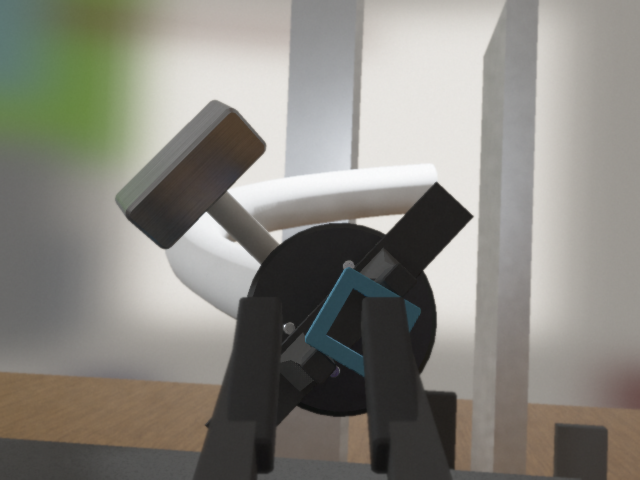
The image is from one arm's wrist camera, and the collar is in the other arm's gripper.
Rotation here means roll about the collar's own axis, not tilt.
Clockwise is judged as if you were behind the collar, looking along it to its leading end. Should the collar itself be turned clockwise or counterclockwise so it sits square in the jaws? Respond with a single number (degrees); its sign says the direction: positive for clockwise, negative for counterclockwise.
-13

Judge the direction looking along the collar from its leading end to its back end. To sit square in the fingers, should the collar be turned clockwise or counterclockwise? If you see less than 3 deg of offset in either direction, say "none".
clockwise
